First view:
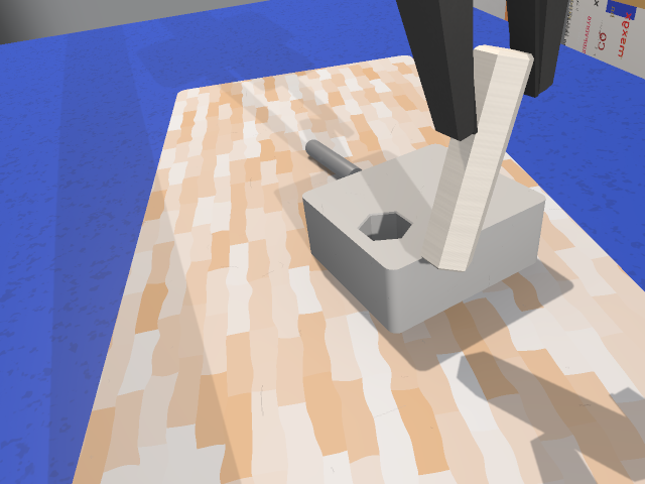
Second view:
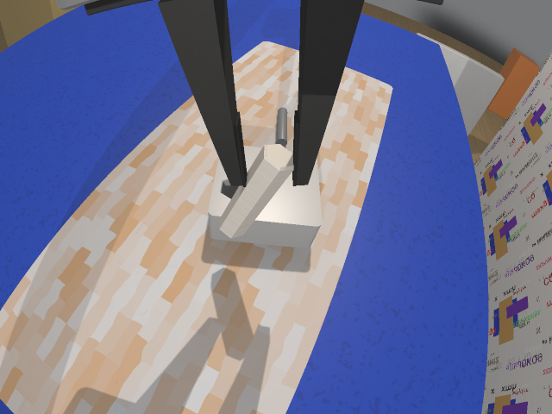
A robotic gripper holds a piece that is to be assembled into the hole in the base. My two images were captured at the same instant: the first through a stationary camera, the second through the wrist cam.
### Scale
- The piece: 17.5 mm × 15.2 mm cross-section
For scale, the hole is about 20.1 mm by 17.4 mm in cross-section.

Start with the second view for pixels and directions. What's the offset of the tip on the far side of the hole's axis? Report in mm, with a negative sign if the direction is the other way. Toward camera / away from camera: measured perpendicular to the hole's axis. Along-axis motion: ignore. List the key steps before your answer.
The second view: tip at (231, 226), hole at (234, 187)
The first view: tip at (445, 261), hole at (385, 225)
Let g be the gap along the axis, d the offset away from the second view's camera, and s the offset to the right in the second view
s ≈ -0.7 mm
In the second view it looks -23.9 mm out along the axis: 0.63 g + 0.77 d = -23.9
In the first view it looks 19.0 mm across the axis (right is positive): -0.6 d + 0.8 s = 19.0
Solving: g = 1.9 mm, d = -32.6 mm
Final answer: -32.6

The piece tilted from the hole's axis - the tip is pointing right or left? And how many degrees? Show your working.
Tip at (231, 226)
50 mm back along its center line: (264, 177)
If it were straight, that would be at (234, 171)
The difference has a component of 31.1 px right
At about 2.06 px/mm, that's 31.1 / 2.06 = 15.1 mm
Its top leans asin(15.1 / 50) = 18° that way, so its tip points left
Final answer: left, 18°

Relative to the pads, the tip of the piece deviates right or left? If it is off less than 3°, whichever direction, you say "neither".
left

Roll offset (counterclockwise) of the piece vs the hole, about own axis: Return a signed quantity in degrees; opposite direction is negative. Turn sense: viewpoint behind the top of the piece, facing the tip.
2

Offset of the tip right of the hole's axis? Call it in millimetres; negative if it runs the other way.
-0.7

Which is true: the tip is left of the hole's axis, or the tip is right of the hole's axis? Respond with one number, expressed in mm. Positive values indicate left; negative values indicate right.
0.7
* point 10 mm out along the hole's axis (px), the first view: (383, 202)
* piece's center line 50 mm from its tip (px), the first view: (487, 110)
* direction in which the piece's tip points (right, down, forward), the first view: [-0.15, 0.89, 0.43]
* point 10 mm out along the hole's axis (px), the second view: (235, 178)
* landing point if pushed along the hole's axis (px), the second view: (231, 228)
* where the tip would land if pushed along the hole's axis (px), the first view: (445, 266)

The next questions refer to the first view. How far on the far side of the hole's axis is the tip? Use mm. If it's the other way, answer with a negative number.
-25.3

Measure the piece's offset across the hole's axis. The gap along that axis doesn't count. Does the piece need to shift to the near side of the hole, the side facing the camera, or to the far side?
far
